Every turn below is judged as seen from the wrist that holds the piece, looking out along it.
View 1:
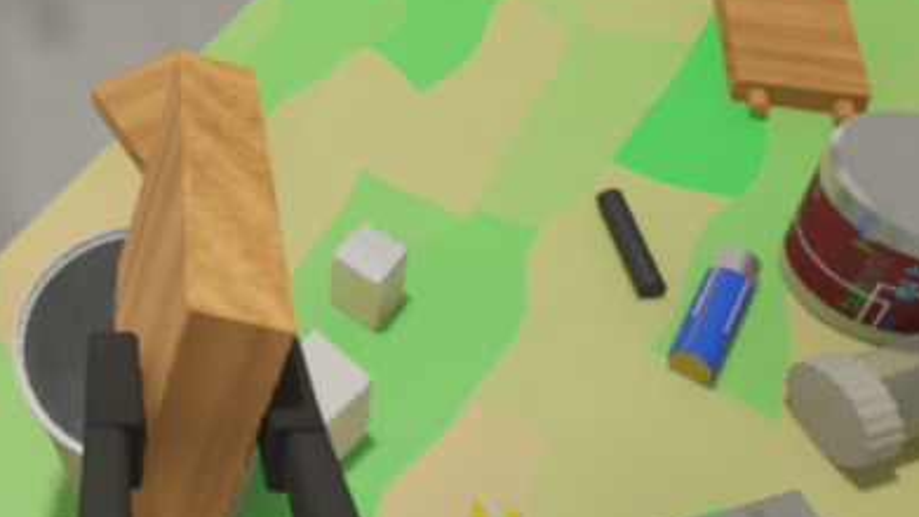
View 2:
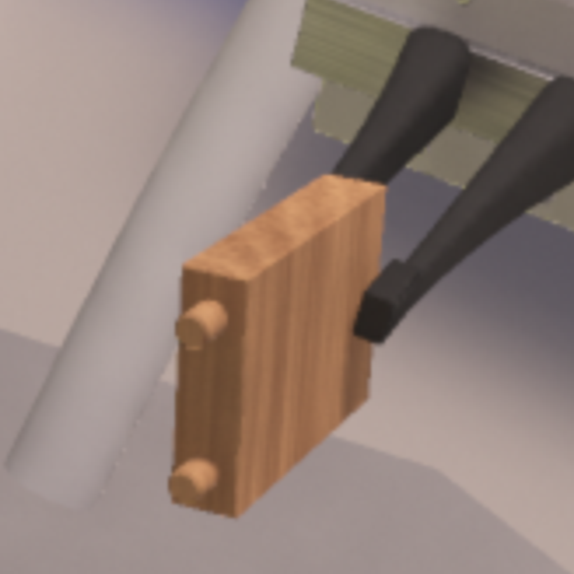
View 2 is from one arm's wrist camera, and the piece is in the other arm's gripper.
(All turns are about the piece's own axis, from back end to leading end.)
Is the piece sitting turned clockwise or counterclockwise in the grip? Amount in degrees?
12° clockwise
